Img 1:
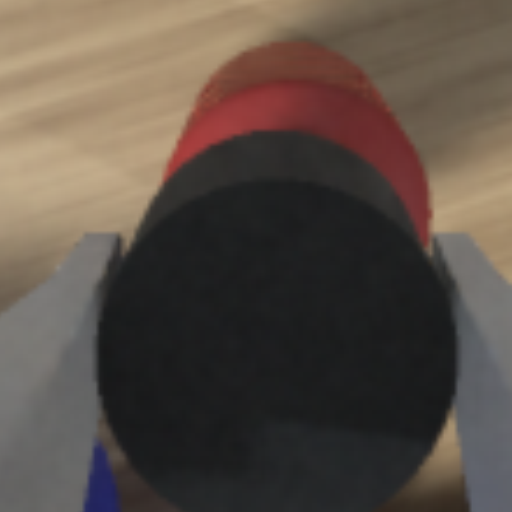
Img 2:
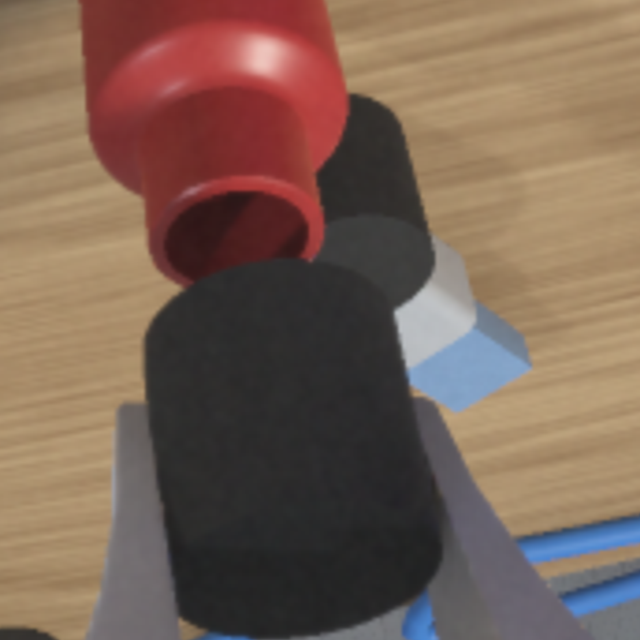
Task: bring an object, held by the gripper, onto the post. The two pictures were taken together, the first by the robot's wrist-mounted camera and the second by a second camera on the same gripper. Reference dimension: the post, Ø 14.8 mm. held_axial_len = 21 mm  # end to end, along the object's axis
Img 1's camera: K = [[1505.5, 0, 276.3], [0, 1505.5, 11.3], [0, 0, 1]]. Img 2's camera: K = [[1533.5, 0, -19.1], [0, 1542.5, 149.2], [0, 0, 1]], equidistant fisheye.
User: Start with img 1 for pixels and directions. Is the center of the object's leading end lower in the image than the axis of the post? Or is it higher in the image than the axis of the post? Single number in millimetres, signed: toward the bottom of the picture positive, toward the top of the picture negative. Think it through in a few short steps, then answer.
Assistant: Leading end at [276, 273], post at [297, 251]
Gap along the axis ≈ 9.8 mm
Pushed straight on, it lands at [276, 243]
Its miss has a component of 7.4 px toward the top of the picture
Scale that way ≈ 13.05 px/mm
Offset = 7.4 / 13.05 = 0.6 mm
Answer: -0.6
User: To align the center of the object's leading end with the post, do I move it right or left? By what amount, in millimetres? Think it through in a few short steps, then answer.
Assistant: Leading end at [276, 273], post at [297, 251]
Gap along the axis ≈ 9.8 mm
Pushed straight on, it lands at [276, 243]
Its miss has a component of 21.1 px left
Scale that way ≈ 13.18 px/mm
Offset = 21.1 / 13.18 = 1.6 mm
Answer: right, 1.6 mm
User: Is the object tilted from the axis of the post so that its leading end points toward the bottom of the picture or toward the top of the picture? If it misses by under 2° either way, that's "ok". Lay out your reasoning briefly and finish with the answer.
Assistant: Leading end at [276, 273]
20 mm back along its center line: [276, 354]
If it were straight, that would be at [277, 355]
The difference has a component of 1.4 px toward the top of the picture
At about 17.58 px/mm, that's 1.4 / 17.58 = 0.1 mm
Its rear end leans asin(0.1 / 20) = 0° that way
Answer: ok
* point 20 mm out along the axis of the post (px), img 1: [302, 319]
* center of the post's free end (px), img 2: [236, 240]
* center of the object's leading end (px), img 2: [269, 339]
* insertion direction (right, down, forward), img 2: [0.00, -0.71, 0.71]
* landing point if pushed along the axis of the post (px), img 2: [255, 245]
